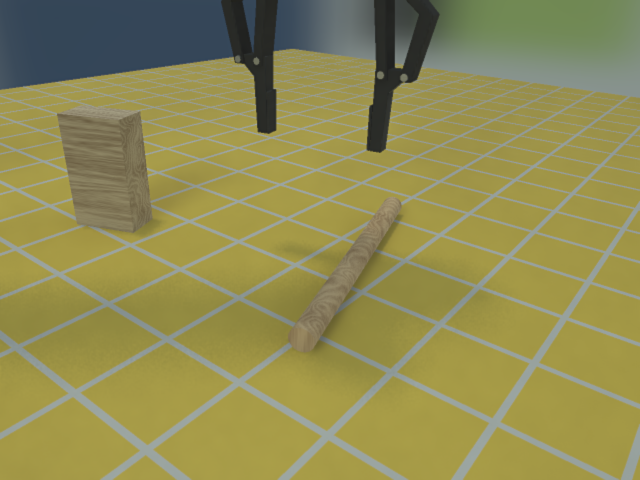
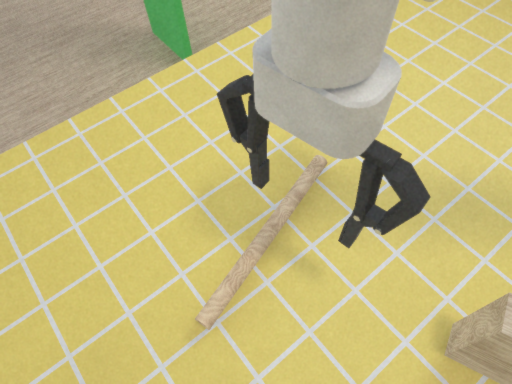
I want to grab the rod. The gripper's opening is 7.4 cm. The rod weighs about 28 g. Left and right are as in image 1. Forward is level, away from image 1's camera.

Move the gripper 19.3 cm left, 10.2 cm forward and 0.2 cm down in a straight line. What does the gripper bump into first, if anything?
Nothing
